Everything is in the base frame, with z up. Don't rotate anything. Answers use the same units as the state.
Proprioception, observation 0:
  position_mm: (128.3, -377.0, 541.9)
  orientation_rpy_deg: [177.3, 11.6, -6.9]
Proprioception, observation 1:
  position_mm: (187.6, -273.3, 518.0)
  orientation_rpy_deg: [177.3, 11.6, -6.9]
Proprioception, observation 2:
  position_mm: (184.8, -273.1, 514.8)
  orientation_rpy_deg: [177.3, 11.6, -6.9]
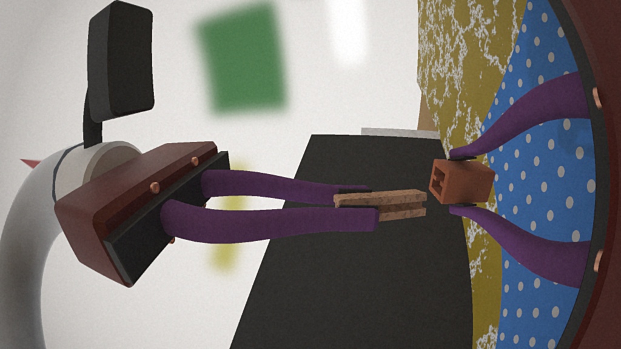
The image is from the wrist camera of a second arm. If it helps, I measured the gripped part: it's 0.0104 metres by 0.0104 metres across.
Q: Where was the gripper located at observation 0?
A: (128.3, -377.0, 541.9)

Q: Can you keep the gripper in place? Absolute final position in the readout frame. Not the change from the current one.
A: (184.8, -273.1, 514.8)
